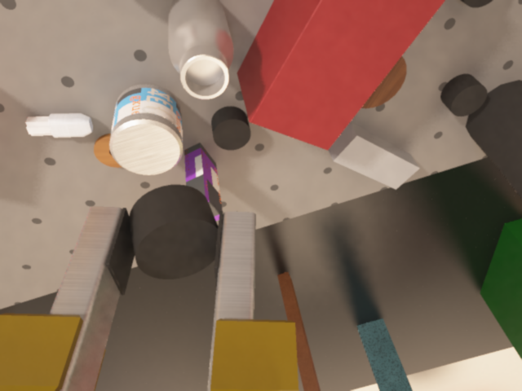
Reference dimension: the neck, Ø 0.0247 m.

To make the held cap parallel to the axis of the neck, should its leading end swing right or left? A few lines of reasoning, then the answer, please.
Leading end at x=170, y=215
10 mm back along its center line: x=176, y=234
If it were straight, that would be at x=170, y=236
The difference has a component of 5.4 px right
At about 2.92 px/mm, that's 5.4 / 2.92 = 1.8 mm
Its tail end leans asin(1.8 / 10) = 10° that way, so its leading end points left
So: right

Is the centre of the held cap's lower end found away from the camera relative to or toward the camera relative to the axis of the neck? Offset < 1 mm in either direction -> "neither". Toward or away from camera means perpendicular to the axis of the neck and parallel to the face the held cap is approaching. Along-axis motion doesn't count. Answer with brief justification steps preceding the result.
Leading end at x=170, y=215, neck at x=205, y=78
Gap along the axis ≈ 83.5 mm
Pushed straight on, it lands at x=169, y=95
Its miss has a component of 16.3 px away from the camera
Scale that way ≈ 1.77 px/mm
Offset = 16.3 / 1.77 = 9.2 mm
So: away
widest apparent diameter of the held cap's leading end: 82 px
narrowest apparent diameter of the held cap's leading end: 57 px
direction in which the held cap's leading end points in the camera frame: [-0.36, -0.65, 0.68]
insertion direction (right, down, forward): [-0.17, -0.72, 0.67]
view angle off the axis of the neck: 29 deg
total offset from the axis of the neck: 20.8 mm
